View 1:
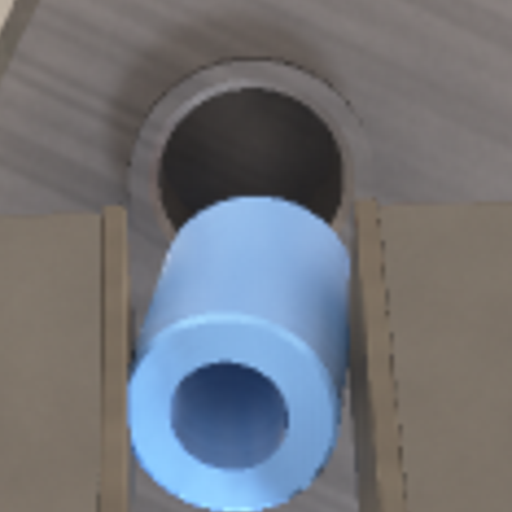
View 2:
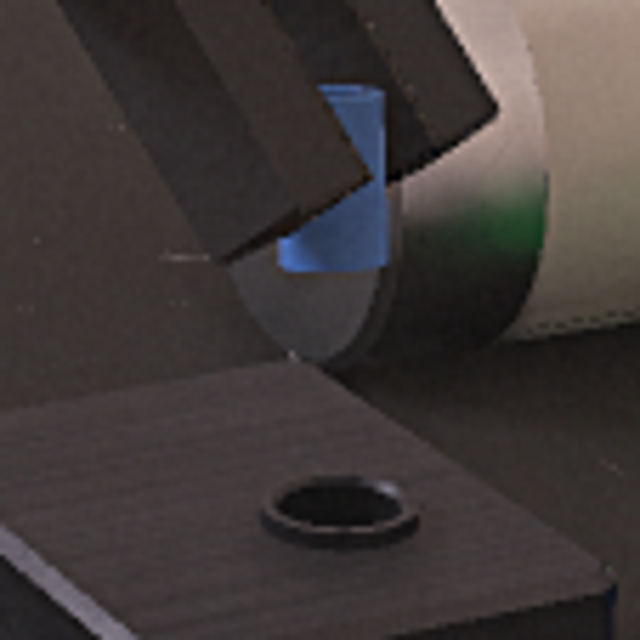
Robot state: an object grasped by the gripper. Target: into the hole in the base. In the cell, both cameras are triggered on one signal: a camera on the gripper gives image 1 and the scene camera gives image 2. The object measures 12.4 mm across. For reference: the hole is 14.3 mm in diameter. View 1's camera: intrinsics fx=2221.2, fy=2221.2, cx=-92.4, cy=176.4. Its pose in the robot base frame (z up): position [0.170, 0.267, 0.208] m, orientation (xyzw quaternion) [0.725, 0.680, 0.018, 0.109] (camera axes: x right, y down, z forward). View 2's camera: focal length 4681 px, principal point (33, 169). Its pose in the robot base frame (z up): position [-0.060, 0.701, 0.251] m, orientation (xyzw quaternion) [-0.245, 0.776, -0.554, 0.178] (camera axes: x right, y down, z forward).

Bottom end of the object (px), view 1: (258, 286)
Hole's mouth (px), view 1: (251, 180)
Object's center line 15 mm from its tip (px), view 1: (236, 381)
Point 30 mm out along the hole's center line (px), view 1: (264, 267)
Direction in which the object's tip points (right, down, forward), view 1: [0.23, -0.33, 0.92]
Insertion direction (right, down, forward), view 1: [0.12, -0.18, 0.98]
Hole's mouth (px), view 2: (339, 501)
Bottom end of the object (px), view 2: (335, 263)
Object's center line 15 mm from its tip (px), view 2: (329, 133)
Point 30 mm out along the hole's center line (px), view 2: (344, 259)
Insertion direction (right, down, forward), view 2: [0.00, 0.95, 0.32]
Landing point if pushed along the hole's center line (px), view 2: (331, 497)
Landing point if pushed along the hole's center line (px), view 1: (246, 199)
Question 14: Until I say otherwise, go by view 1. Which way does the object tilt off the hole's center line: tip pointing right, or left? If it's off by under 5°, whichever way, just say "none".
Right
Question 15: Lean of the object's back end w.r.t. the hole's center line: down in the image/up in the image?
Down
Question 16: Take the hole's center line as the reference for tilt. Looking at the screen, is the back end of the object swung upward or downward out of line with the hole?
downward
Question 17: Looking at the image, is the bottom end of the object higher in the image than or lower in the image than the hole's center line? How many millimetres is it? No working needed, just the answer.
Lower, 1.5 mm
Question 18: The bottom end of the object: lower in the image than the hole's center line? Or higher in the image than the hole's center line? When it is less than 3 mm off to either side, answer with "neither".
neither
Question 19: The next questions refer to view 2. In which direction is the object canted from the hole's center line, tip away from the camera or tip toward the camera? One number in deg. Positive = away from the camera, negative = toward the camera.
-10
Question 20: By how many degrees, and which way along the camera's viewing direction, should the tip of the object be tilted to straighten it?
10° away from the camera
